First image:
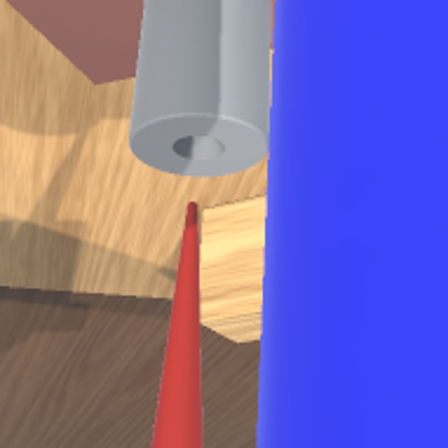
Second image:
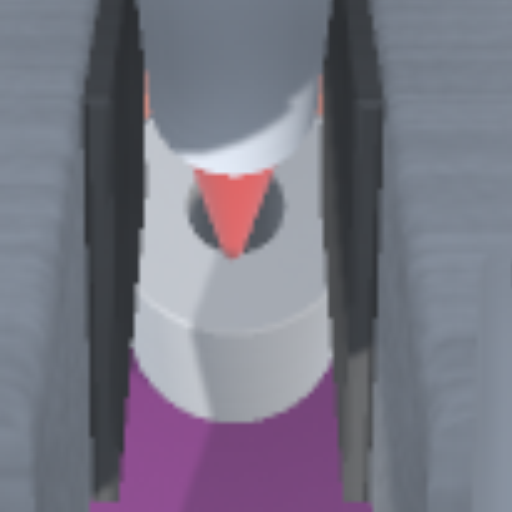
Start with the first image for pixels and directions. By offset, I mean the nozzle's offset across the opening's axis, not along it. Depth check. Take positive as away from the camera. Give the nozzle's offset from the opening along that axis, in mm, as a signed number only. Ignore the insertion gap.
-7

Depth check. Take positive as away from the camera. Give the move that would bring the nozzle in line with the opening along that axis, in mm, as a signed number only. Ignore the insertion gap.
+7

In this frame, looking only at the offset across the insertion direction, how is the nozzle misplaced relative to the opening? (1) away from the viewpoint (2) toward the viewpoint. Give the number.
2
